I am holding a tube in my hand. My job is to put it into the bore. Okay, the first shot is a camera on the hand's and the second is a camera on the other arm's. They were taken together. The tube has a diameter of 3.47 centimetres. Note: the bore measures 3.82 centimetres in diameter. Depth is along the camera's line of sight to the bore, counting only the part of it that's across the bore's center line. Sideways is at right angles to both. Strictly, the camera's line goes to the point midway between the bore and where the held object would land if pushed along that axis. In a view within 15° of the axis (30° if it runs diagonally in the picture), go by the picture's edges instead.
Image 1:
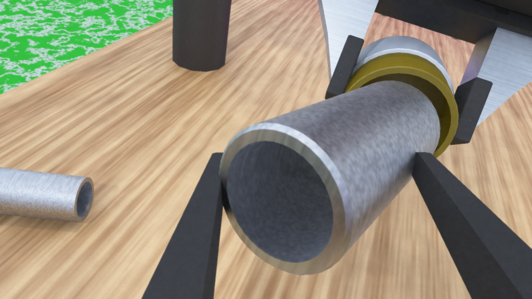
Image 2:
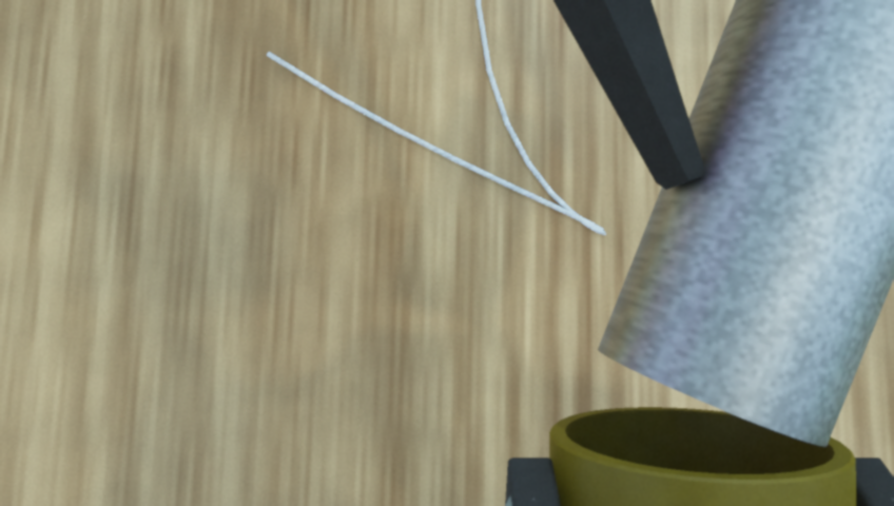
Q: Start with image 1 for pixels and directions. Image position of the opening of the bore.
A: [394, 122]
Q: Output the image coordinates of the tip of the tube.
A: [388, 128]
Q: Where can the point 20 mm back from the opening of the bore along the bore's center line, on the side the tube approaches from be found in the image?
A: [395, 146]
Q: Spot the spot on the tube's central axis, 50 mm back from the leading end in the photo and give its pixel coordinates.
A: [322, 172]
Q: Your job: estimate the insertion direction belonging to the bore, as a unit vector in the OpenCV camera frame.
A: [0.29, -0.46, 0.84]
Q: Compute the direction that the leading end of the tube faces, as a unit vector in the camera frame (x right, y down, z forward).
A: [0.60, -0.27, 0.75]
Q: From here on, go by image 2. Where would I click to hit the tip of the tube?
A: [704, 393]
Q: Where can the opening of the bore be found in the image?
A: [691, 435]
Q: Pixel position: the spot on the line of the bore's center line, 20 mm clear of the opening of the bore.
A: [690, 305]
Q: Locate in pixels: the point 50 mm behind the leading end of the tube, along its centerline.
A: [825, 89]
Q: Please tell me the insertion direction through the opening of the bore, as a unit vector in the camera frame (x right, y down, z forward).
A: [0.00, 1.00, -0.02]
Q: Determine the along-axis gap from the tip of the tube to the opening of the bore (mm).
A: 6.5 mm
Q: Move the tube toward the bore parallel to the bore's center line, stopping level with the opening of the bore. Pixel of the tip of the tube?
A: [705, 435]
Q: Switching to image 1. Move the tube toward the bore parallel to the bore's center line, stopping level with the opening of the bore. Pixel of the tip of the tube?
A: [388, 121]
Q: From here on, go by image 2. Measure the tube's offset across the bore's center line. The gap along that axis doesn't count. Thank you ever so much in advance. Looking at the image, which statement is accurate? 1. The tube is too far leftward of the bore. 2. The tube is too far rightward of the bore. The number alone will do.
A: 2
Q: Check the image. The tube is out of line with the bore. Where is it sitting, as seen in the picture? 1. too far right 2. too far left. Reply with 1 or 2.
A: 1
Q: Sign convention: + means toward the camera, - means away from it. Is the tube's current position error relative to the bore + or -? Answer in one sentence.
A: The error is -.
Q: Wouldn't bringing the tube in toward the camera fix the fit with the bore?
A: Yes
